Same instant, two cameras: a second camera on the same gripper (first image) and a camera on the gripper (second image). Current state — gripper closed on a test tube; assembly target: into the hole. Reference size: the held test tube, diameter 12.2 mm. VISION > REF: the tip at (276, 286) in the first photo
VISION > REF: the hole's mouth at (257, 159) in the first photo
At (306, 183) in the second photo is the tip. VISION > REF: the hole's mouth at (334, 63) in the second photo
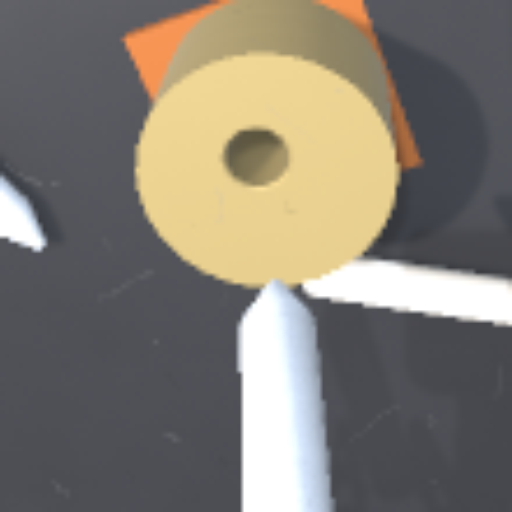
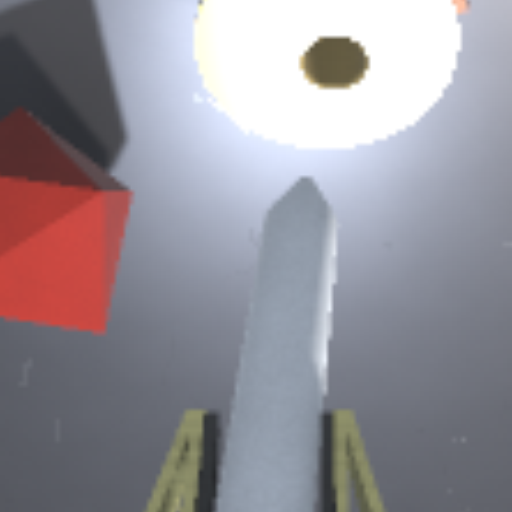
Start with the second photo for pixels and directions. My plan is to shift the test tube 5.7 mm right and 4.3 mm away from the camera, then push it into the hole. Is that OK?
Not yet. Tilt the test tube's back end 4° right and 5° away from the camera, pivoting on its tip. Then make that move, and guide it straight in.
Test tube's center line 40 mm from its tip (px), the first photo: (284, 459)
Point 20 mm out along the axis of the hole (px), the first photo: (249, 206)
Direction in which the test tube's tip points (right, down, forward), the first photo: [-0.08, -0.58, 0.81]
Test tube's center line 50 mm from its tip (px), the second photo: (277, 408)
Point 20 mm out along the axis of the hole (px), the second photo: (336, 125)
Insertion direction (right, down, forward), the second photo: [0.00, -0.64, 0.76]
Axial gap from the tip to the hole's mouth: 40.9 mm
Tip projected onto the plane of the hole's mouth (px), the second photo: (306, 46)
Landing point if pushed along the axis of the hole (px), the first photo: (285, 177)
